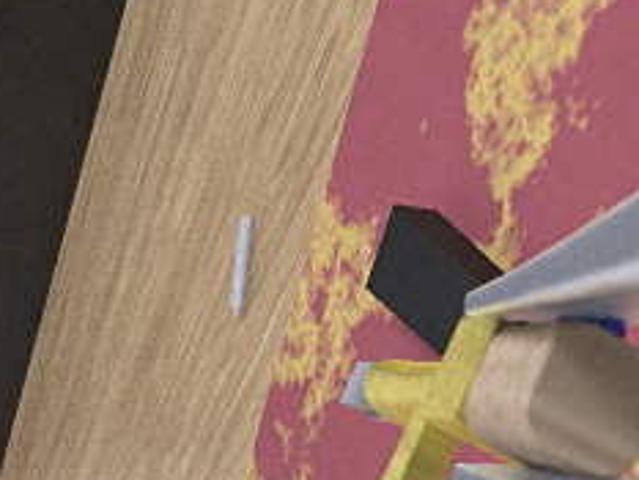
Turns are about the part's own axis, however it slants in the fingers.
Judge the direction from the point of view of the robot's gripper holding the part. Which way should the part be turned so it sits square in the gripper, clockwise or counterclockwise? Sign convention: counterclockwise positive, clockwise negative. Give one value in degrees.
22
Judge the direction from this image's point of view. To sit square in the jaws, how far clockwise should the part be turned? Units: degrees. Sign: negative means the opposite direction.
-22
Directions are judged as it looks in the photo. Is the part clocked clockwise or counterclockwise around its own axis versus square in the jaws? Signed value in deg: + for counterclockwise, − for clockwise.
-22
